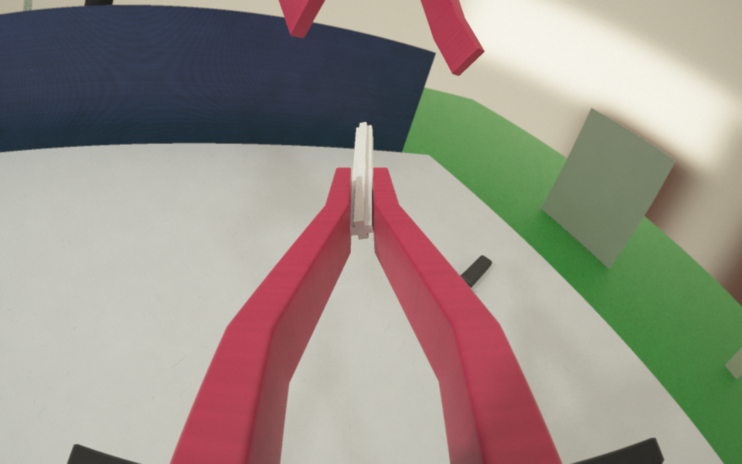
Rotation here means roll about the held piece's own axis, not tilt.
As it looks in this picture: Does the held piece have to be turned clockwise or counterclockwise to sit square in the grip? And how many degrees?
clockwise, 12°
